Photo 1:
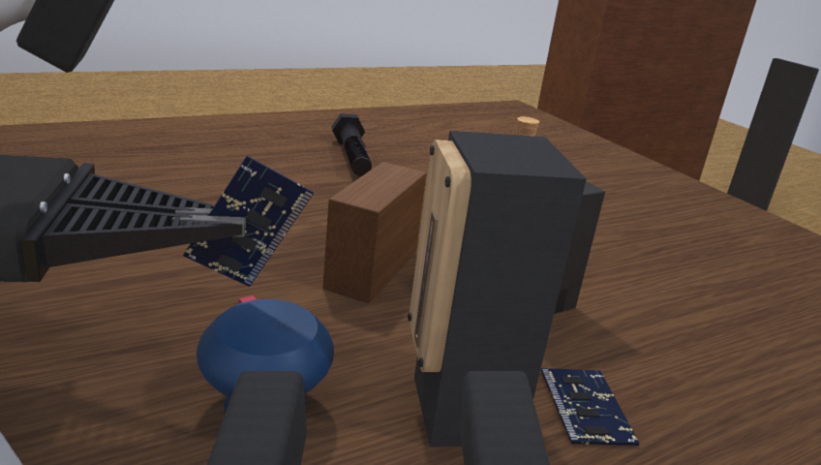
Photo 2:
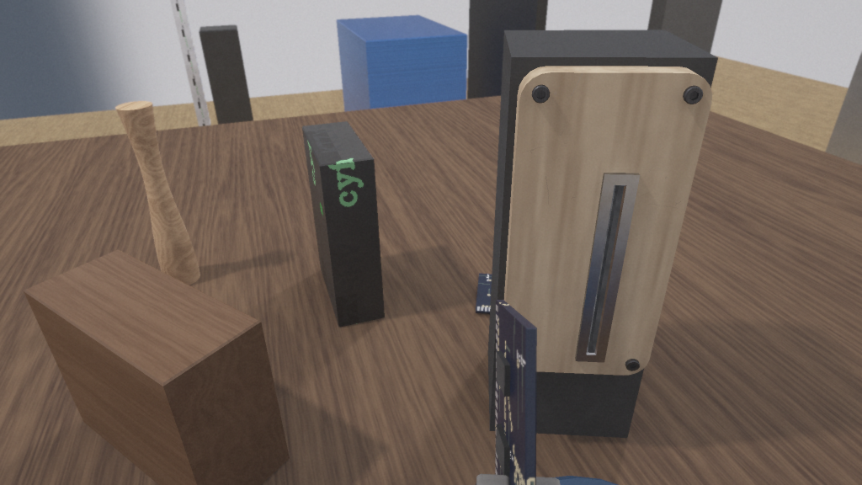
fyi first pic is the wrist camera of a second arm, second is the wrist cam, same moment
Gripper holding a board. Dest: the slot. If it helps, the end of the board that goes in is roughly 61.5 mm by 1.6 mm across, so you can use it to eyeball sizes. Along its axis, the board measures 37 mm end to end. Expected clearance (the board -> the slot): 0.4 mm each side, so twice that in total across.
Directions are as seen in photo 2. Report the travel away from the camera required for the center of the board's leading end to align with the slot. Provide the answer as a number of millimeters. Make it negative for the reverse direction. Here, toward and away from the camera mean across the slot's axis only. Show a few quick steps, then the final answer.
Photo 2: leading end at x=499, y=445, slot at x=604, y=277
Photo 1: leading end at x=281, y=240, slot at x=424, y=281
Let g be the gap along the axis, d the offset away from photo 2's camera, and s the offset to the right in photo 2
s ≈ -33.9 mm
In photo 2 it looks 26.7 mm out along the axis: 0.58 g + 0.81 d + 0.13 s = 26.7
In photo 1 it looks 72.7 mm out along the axis: 0.98 g + 0.05 d - 0.19 s = 72.7
Solving: g = 68.1 mm, d = -10.4 mm
Answer: 10.4
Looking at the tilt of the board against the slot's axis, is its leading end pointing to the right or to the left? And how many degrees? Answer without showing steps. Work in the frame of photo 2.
left, 11 degrees
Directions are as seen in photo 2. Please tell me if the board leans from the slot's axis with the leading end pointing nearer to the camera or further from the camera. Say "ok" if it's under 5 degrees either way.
further
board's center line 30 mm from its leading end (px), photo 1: x=227, y=213
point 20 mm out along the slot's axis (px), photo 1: x=382, y=280
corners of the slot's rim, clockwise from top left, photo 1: x=431, y=222, x=432, y=224, x=416, y=336, x=416, y=334
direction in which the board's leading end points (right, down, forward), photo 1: [0.79, 0.44, 0.42]
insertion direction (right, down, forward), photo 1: [0.98, 0.04, 0.17]
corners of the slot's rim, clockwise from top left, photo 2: x=615, y=187, x=624, y=187, x=595, y=353, x=588, y=352
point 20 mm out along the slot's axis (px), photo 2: x=618, y=316
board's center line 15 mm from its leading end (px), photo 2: x=508, y=476
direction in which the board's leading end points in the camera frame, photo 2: [0.00, 0.00, 1.00]
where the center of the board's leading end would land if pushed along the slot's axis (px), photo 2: x=492, y=271
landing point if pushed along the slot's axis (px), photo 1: x=413, y=245
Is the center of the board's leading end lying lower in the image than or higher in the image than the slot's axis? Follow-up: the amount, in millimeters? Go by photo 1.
higher, 17.7 mm
